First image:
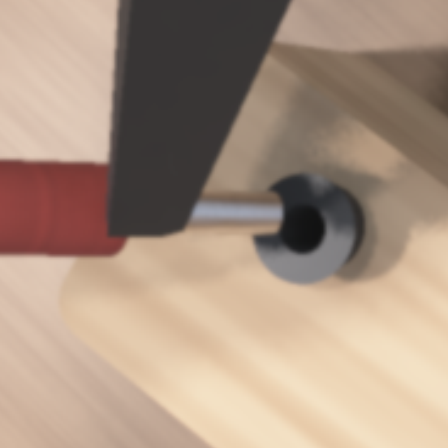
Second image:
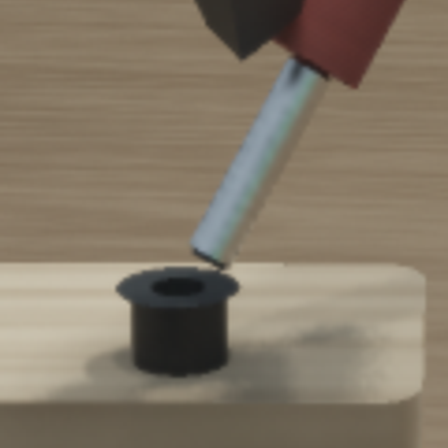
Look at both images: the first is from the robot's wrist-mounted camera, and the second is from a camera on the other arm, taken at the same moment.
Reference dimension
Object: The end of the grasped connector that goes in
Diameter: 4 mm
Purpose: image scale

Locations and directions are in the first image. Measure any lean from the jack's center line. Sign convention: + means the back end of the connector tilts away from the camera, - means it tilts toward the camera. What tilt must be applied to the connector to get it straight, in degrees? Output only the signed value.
-34
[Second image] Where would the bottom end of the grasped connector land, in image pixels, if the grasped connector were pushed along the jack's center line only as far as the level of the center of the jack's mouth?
[207, 288]
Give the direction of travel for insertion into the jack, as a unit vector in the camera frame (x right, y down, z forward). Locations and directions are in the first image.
[0.45, -0.22, 0.86]
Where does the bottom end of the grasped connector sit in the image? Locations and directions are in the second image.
[206, 262]
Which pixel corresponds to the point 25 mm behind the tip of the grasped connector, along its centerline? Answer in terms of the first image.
[41, 208]
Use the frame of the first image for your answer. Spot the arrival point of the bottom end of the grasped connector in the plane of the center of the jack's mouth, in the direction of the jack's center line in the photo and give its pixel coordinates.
[284, 212]
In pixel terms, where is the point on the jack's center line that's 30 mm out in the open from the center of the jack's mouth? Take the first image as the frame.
[176, 241]
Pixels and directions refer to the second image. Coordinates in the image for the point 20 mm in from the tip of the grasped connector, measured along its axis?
[325, 41]
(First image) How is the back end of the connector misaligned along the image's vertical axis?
Tilted up
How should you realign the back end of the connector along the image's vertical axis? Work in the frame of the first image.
Tilt it down
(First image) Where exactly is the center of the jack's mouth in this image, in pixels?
[302, 229]
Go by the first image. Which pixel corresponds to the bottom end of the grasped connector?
[275, 213]
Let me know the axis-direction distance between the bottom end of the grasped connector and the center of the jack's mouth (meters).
0.0022 m
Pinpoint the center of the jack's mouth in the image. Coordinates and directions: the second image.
[178, 287]
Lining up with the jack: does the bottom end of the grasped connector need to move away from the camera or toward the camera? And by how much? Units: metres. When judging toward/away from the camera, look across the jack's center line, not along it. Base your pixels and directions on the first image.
Toward, 0.0018 m
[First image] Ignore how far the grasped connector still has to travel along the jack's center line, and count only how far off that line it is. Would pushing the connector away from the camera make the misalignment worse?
Yes
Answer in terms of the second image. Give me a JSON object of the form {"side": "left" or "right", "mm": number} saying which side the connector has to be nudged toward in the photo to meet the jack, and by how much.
{"side": "left", "mm": 2.4}
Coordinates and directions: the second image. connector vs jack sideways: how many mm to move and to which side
2.4 mm, left
